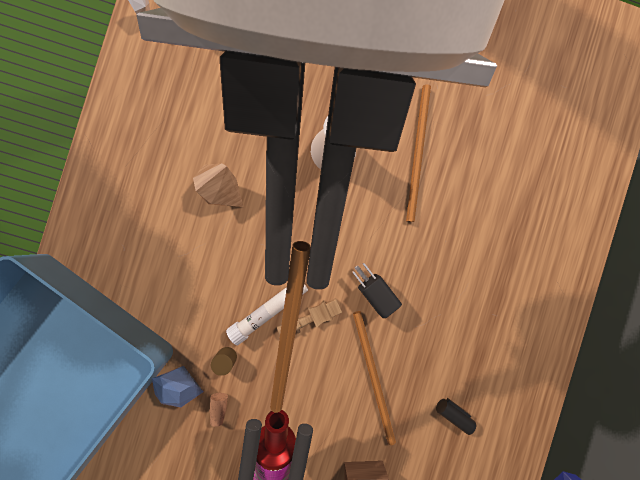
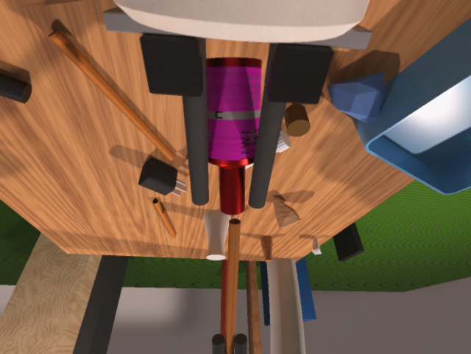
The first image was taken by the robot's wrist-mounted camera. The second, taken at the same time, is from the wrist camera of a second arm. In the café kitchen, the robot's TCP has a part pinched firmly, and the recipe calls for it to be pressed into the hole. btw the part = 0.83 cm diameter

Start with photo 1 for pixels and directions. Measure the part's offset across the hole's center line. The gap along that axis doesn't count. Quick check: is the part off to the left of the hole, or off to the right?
It's off to the left.
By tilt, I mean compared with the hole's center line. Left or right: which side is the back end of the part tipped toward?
Right
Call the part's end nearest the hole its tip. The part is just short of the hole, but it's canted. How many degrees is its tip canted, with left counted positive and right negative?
+2°
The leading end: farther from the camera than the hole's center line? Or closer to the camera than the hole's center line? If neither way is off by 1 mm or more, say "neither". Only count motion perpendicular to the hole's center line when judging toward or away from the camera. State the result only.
farther
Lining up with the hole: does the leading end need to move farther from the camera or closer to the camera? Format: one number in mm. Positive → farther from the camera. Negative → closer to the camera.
-4
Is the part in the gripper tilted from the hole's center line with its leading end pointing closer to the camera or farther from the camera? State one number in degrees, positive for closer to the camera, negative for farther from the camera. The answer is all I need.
0
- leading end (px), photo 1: (276, 406)
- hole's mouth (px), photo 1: (277, 420)
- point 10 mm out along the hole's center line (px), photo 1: (277, 413)
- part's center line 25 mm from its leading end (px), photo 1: (279, 386)
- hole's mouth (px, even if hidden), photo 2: (232, 209)
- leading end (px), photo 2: (234, 221)
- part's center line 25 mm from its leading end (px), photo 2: (233, 250)
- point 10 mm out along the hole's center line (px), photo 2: (232, 222)
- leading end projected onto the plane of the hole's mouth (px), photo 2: (234, 206)
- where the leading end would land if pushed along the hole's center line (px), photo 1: (275, 415)
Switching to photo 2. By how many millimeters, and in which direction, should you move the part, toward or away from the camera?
4 mm toward the camera
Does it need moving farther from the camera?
No.
